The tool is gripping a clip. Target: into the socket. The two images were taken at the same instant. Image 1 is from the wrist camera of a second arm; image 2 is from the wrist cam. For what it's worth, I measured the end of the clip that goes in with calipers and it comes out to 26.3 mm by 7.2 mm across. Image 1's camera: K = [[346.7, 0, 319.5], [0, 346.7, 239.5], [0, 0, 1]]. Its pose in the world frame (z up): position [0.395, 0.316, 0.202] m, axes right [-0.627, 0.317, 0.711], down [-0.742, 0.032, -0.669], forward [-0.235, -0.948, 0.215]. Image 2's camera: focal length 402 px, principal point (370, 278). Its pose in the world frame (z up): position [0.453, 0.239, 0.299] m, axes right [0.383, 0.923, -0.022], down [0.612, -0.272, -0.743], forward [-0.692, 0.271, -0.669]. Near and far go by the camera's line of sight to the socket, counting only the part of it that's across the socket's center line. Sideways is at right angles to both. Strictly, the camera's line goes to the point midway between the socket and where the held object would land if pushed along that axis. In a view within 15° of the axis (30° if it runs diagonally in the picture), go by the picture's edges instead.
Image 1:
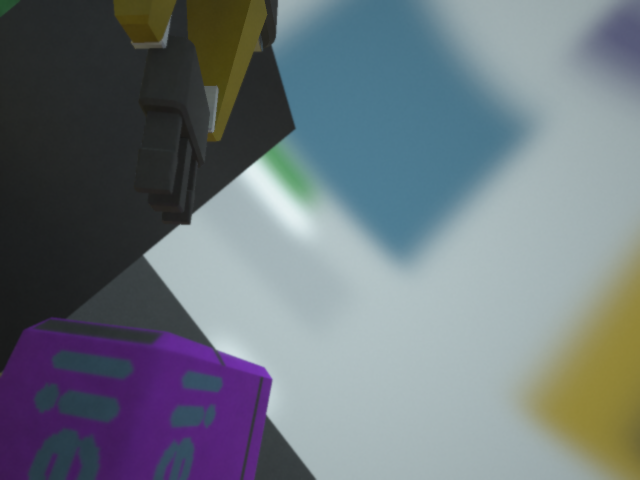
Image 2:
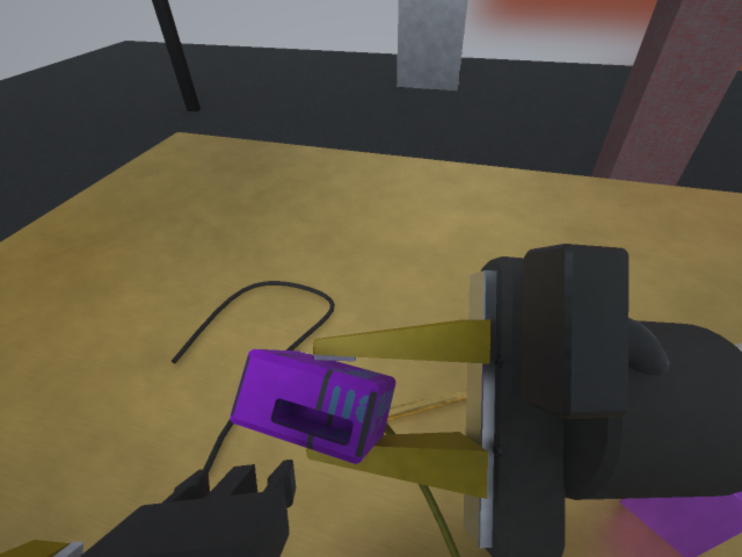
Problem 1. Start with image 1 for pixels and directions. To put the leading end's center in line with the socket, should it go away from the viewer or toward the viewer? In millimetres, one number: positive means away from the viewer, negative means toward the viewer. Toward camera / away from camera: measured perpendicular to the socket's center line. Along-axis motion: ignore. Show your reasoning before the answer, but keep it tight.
Image 1: leading end at (166, 208), socket at (150, 341)
Image 2: leading end at (246, 479), socket at (311, 421)
Let g be the gap along the axis, d the offset away from image 1's camera, and s the offset to the right in image 1
s ≈ -5.9 mm
In image 1 it looks 30.1 mm out along the axis: 1.0 g - 0.08 d = 30.1
In image 2 it looks 19.0 mm out along the axis: 0.35 g + 0.94 d + 0.01 s = 19.0
Solving: g = 30.8 mm, d = 8.8 mm
So: -8.8
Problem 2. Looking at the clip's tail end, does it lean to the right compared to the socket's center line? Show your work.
Leading end at (166, 208)
30 mm back along its center line: (181, 103)
If it were straight, that would be at (201, 116)
The difference has a component of 22.9 px to the left
At about 4.07 px/mm, that's 22.9 / 4.07 = 5.6 mm
Its tail end leans asin(5.6 / 30) = 11° that way, so its leading end points to the right
So: No
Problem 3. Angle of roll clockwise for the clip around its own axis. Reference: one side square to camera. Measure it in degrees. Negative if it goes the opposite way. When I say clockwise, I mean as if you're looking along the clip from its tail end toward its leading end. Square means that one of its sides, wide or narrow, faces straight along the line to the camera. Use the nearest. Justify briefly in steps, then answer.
Across its leading end, its midline runs from (150, 207) to (181, 209)
Square to the camera, that would run from (149, 206) to (181, 211)
So it's rolled about 16° clockwise
So: 16
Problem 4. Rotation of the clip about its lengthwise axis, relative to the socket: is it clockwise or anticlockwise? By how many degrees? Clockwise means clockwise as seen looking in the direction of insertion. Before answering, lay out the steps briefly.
Across its leading end, its midline runs from (150, 207) to (181, 209)
Matched to the socket, that would run from (152, 209) to (179, 208)
So it's rolled about 21° anticlockwise
So: Anticlockwise, 21°
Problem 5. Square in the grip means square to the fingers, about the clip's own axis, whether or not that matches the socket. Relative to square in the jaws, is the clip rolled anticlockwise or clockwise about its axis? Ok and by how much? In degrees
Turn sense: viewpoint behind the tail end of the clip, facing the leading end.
Anticlockwise, 11°
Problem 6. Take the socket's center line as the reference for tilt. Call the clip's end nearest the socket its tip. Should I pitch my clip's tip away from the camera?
No.
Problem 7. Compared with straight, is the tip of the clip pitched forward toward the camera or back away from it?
The tip is pitched back away from the camera.
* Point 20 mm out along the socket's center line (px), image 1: (182, 246)
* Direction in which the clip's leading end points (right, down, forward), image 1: [-0.01, 0.96, -0.28]
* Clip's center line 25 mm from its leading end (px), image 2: (197, 541)
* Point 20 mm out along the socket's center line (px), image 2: (286, 432)
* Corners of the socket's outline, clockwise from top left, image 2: (276, 397), (354, 421), (348, 447), (269, 421)
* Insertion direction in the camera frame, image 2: [0.19, 0.19, 0.96]
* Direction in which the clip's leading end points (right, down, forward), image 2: [0.04, 0.05, 1.00]
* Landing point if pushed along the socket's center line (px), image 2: (293, 451)
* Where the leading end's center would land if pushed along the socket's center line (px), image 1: (116, 338)
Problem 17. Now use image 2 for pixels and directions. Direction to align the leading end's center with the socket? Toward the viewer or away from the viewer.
Toward
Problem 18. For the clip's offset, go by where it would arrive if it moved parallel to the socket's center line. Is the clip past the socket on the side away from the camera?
Yes
